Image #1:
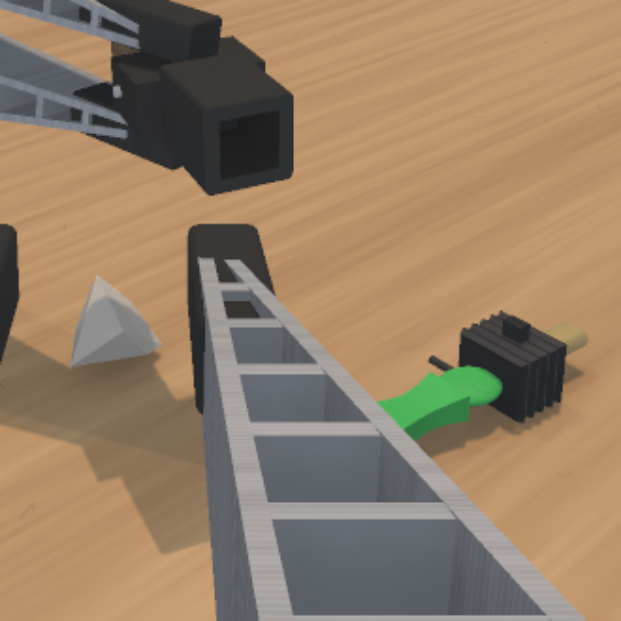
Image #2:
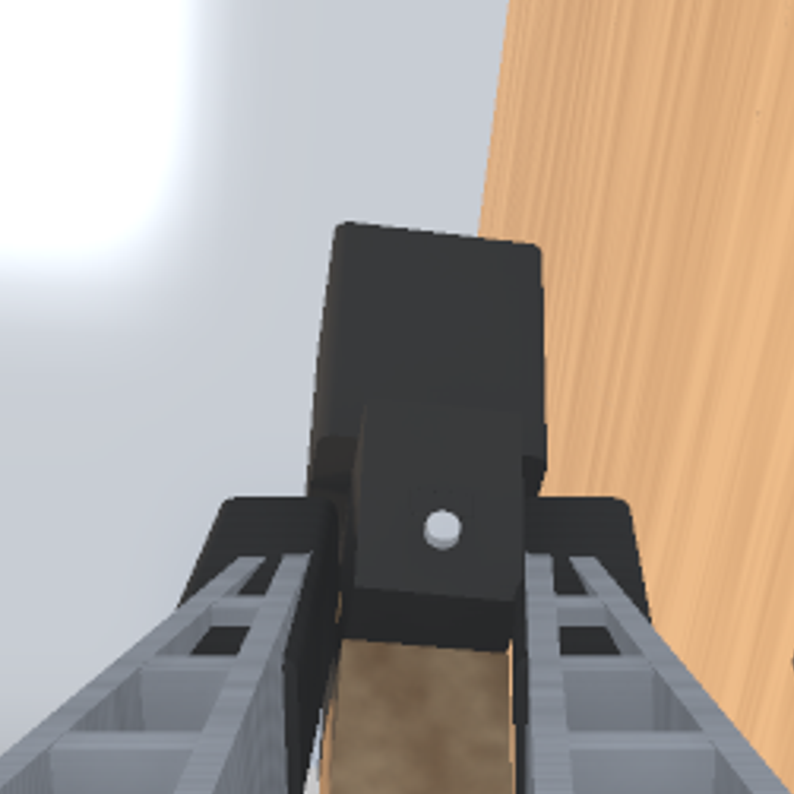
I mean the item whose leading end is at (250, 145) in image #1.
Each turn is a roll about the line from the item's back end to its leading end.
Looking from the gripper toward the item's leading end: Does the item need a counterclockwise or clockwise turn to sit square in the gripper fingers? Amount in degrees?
9.8° counterclockwise
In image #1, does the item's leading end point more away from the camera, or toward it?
Toward
